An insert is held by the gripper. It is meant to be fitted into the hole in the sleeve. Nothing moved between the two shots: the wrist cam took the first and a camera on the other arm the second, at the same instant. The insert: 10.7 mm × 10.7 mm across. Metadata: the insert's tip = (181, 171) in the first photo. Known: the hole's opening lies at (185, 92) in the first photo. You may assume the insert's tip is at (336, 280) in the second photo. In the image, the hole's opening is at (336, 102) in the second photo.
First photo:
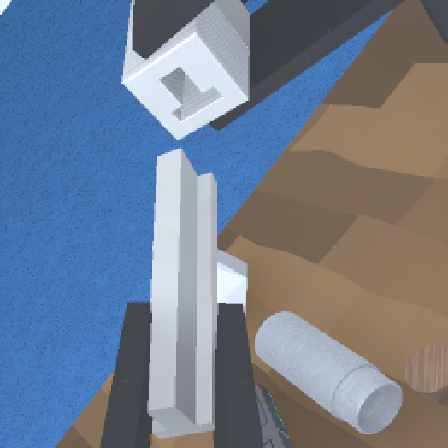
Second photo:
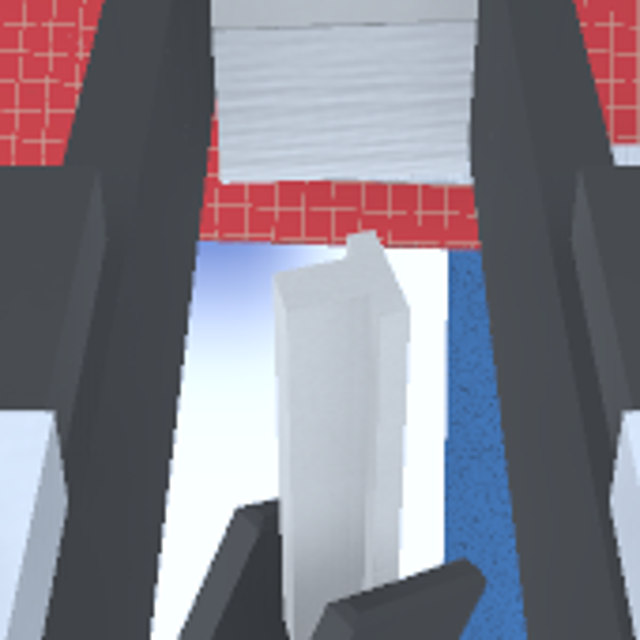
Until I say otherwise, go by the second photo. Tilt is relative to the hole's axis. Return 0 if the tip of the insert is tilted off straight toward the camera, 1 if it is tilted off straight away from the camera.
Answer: 1
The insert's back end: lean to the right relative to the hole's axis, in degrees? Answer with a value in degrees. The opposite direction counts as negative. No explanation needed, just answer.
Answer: 0
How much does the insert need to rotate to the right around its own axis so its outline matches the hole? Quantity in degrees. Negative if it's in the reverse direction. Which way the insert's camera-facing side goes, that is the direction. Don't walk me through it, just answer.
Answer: -13
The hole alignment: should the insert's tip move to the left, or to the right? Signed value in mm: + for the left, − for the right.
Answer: 0.1
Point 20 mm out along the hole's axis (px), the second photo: (335, 270)
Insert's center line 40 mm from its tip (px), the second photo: (335, 548)
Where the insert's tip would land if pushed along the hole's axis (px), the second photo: (337, 103)
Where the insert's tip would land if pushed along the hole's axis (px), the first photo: (186, 92)
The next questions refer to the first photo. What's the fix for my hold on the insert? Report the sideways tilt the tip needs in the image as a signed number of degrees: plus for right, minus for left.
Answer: 2°
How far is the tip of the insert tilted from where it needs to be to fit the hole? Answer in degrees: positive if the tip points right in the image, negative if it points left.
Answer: -2°
